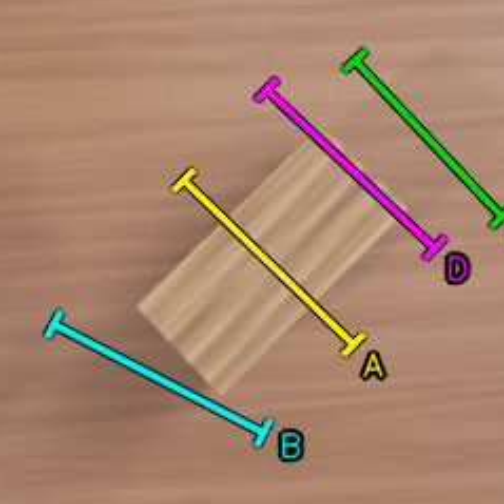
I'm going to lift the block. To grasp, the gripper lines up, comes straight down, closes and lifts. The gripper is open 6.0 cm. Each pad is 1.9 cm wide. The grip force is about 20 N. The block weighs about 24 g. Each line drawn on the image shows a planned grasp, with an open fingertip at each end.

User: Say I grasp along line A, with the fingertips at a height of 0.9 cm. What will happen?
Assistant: It's held firmly, and lifts cleanly.
